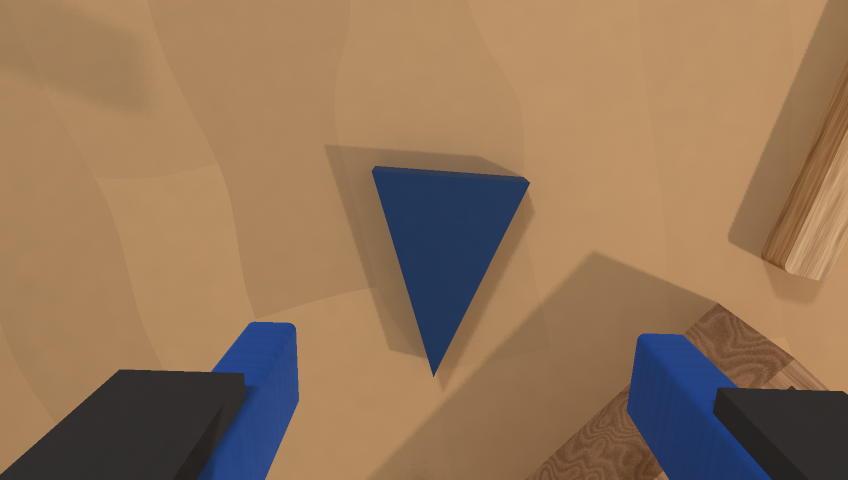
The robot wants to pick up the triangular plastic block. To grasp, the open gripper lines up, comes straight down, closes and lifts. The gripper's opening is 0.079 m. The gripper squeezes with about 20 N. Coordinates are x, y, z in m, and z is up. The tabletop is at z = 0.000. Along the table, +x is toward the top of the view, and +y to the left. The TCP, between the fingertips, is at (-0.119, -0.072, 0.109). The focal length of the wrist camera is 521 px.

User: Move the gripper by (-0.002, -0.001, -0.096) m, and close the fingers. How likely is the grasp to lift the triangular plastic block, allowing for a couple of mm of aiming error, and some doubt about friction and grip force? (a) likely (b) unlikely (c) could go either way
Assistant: c

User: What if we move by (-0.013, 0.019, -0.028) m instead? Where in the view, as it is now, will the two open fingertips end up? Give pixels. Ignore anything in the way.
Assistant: (259, 355) and (526, 363)

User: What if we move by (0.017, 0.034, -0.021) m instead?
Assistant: (187, 267) and (480, 276)

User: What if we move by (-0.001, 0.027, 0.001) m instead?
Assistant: (182, 370) and (516, 380)

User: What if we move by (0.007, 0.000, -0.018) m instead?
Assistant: (312, 307) and (609, 315)

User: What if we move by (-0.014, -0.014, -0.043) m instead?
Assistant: (375, 337) and (620, 344)

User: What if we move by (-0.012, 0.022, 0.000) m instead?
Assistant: (212, 408) and (537, 418)

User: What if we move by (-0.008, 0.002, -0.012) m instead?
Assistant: (304, 369) and (604, 378)
